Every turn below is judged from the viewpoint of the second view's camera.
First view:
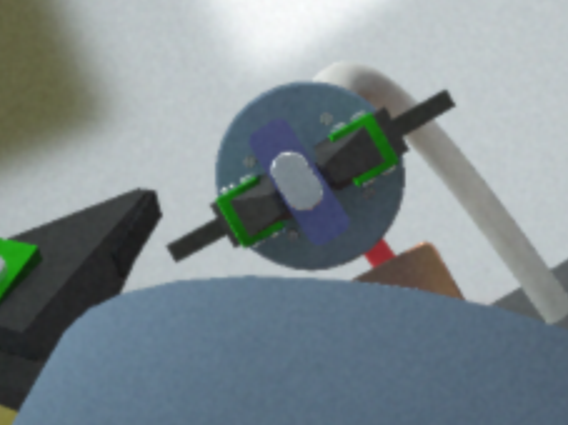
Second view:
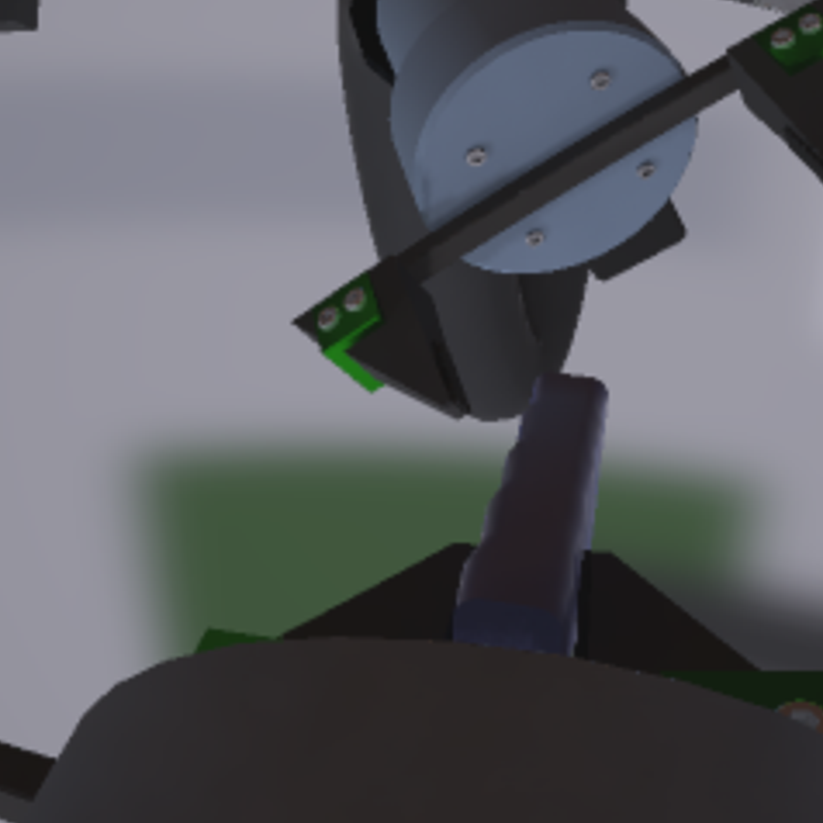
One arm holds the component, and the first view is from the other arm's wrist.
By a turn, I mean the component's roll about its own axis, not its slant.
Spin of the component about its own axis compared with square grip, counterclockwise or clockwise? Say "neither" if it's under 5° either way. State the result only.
neither
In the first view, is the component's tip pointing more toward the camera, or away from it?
toward
